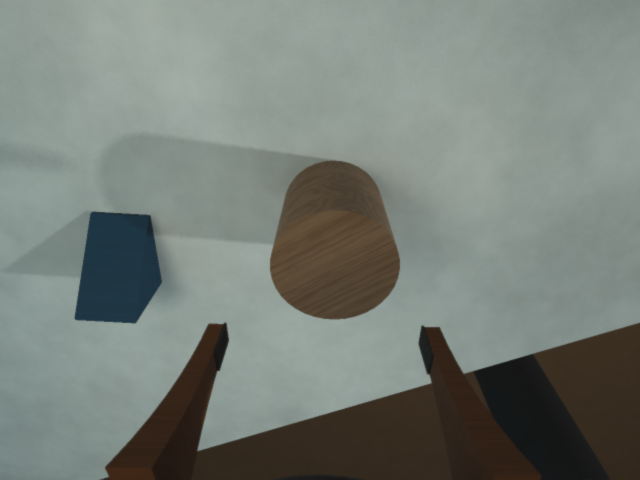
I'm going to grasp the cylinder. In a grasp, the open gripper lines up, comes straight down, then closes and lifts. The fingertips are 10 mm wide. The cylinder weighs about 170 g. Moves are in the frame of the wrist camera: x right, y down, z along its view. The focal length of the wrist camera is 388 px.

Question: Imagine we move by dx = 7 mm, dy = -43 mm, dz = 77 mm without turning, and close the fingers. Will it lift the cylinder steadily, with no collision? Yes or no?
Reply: Yes
